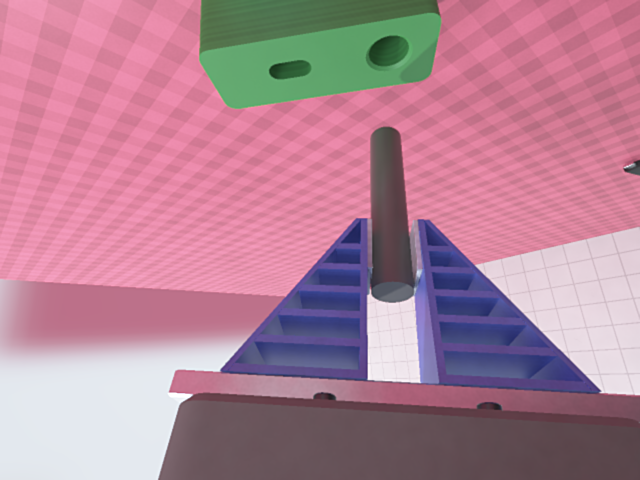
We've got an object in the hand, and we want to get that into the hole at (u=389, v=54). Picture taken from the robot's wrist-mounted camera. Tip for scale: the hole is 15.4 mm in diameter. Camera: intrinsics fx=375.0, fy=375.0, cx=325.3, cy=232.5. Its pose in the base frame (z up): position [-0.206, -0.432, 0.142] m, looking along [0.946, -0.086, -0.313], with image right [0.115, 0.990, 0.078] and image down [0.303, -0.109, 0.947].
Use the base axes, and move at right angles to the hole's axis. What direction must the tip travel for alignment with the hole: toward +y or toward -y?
+y
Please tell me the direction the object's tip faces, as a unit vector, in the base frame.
[0.35, 0.10, -0.93]
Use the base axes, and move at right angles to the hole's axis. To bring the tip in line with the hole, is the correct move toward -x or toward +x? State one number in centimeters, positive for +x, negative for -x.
-2.03
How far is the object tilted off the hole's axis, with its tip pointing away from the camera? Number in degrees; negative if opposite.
21.0
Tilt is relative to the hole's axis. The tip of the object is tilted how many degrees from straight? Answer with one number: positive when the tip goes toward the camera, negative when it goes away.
-21.0°
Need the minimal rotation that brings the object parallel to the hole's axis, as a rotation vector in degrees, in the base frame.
[-6, 20, 0]
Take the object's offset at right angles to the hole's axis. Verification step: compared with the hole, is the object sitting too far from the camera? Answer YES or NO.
YES
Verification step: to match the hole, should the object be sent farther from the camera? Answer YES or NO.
NO
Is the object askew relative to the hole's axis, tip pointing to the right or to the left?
Right
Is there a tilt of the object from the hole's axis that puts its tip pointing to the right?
Yes
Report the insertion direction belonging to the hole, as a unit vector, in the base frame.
[0.00, 0.00, -1.00]
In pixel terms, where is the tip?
(385, 139)
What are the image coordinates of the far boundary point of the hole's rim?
(390, 68)
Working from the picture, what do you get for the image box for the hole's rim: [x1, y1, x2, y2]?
[369, 38, 409, 68]
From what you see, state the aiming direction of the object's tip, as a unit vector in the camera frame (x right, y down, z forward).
[0.07, -0.79, 0.61]
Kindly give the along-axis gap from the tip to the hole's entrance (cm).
2.41
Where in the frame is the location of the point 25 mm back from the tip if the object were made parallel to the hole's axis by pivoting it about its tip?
(393, 194)
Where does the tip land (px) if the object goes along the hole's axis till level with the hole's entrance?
(378, 90)
